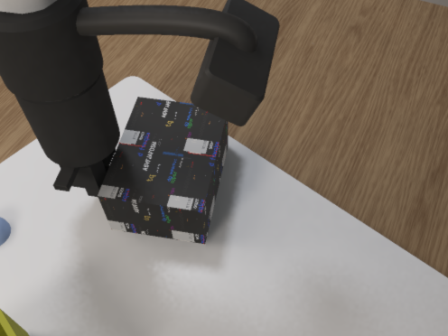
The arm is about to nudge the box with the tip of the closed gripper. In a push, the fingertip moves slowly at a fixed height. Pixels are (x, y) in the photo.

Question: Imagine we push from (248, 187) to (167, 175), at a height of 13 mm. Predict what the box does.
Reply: It slides along with almost no turn.
